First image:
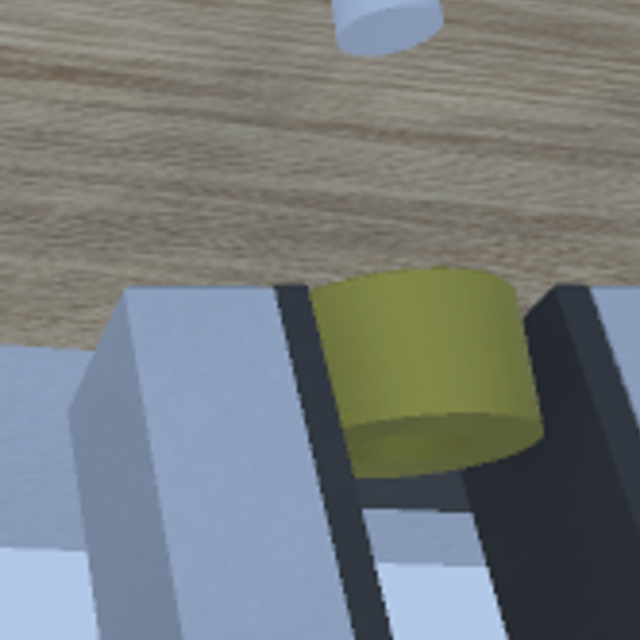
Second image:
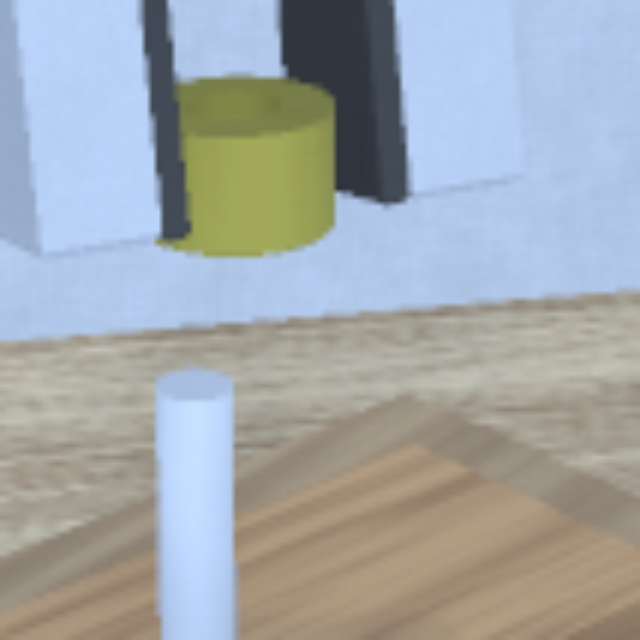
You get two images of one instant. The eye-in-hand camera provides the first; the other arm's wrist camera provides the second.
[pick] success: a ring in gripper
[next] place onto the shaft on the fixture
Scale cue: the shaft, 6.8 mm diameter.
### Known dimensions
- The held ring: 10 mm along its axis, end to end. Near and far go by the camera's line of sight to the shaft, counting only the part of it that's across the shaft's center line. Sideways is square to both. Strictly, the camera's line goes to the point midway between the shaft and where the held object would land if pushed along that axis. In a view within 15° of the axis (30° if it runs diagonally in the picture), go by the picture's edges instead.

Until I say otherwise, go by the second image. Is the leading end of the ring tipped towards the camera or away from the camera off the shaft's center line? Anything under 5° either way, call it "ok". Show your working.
Leading end at [235, 223]
10 mm back along its center line: [233, 108]
If it were straight, that would be at [234, 109]
The difference has a component of 1.1 px away from the camera
At about 4.04 px/mm, that's 1.1 / 4.04 = 0.3 mm
Its rear end leans asin(0.3 / 10) = 2° that way, so its leading end points towards the camera
So: ok
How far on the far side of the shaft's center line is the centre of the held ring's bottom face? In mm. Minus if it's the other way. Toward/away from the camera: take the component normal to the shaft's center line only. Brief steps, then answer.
The second image: leading end at [235, 223], shaft at [194, 385]
The first image: leading end at [385, 310], shaft at [389, 31]
Let g be the gap along the axis, d the offset away from the second image's camera, and s the offset to the right in the second image
s ≈ 3.6 mm
In the second image it looks 13.5 mm out along the axis: 0.9 g + 0.43 d = 13.5
In the first image it looks -3.0 mm across the axis (right is positive): 0.78 d + 0.62 s = -3.0
Solving: g = 18.2 mm, d = -6.7 mm
So: -6.7
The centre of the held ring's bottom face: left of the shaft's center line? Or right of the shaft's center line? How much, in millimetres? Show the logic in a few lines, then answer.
Leading end at [235, 223], shaft at [194, 385]
Gap along the axis ≈ 18.1 mm
Pushed straight on, it lands at [236, 418]
Its miss has a component of 41.9 px right
Scale that way ≈ 11.62 px/mm
Offset = 41.9 / 11.62 = 3.6 mm
So: Right, 3.6 mm
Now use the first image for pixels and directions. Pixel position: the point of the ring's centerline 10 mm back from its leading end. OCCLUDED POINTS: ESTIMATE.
[407, 444]
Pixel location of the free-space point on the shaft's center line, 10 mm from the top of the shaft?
[409, 160]
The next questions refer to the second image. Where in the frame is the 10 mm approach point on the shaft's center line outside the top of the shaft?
[193, 281]
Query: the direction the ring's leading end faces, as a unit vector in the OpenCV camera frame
[0.07, 0.95, 0.32]
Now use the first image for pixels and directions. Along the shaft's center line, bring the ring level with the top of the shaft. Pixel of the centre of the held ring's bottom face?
[352, 84]
